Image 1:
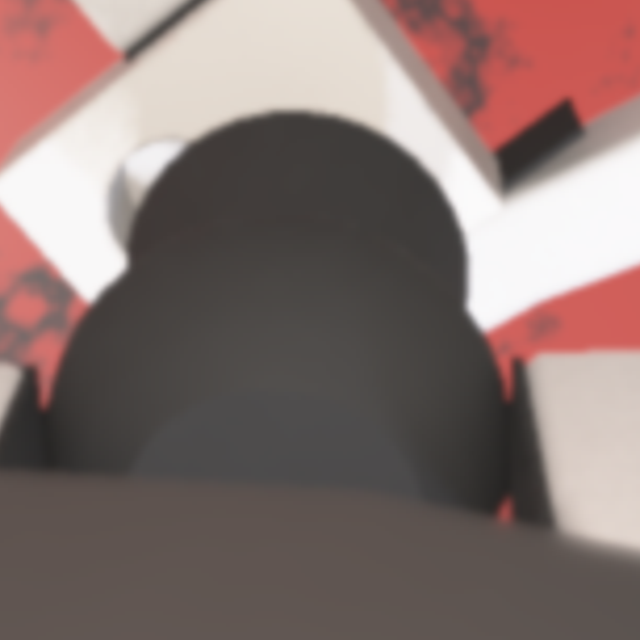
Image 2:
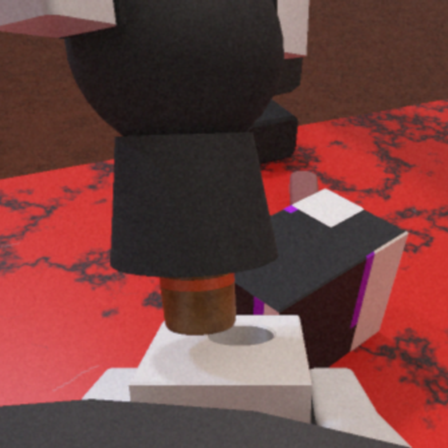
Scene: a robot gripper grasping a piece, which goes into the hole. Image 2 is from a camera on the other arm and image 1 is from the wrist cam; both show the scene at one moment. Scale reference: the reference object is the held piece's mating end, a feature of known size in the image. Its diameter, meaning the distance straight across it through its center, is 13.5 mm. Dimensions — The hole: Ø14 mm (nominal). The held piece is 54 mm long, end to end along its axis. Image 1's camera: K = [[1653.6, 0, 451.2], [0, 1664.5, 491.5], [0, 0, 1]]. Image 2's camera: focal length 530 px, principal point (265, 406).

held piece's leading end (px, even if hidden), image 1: (304, 230)
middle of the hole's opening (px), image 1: (179, 215)
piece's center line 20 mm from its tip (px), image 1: (295, 315)
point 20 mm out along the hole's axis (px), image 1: (149, 291)
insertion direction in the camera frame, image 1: [-0.02, -0.47, 0.88]
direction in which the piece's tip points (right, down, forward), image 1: [-0.04, -0.48, 0.87]
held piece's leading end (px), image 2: (201, 324)
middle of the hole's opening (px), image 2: (240, 333)
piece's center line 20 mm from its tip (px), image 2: (191, 212)
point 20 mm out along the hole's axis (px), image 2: (238, 235)
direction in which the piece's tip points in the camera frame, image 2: [0.03, 0.89, 0.46]
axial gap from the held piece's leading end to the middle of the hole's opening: 5 mm
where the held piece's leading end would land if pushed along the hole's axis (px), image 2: (202, 350)
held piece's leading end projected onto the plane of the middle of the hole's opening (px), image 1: (307, 211)

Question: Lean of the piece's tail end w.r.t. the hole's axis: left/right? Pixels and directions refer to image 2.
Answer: left

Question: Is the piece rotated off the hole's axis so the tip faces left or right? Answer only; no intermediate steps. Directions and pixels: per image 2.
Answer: right

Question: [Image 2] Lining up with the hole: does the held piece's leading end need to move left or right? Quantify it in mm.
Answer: 8 mm right

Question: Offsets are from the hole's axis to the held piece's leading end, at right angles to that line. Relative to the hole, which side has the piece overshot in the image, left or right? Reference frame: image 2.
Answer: Left

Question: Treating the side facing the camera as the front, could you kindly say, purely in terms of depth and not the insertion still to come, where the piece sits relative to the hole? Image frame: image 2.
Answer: In front of it

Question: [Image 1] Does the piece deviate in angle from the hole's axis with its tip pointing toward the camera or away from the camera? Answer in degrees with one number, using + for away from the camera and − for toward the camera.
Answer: -1
